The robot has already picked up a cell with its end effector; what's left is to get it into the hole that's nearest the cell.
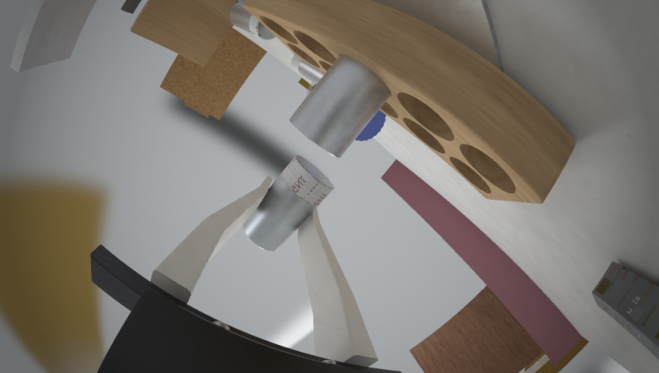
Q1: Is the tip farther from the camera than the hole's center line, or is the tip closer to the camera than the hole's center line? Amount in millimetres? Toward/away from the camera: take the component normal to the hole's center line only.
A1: Hard to tell from this view: somewhere between 12.0 mm closer and 3.0 mm farther. I'd look again from closer, or from another side.
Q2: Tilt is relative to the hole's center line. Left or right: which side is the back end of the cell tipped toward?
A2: Left
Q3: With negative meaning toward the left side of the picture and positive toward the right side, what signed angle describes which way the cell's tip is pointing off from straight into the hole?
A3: +3°
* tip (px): (315, 171)
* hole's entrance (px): (377, 101)
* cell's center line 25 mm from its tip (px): (291, 199)
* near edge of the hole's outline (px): (381, 97)
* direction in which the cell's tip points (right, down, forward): [0.66, -0.72, -0.20]
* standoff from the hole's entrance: 61.3 mm
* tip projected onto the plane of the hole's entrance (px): (375, 97)
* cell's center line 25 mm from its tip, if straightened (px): (293, 200)
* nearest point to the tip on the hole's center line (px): (320, 173)
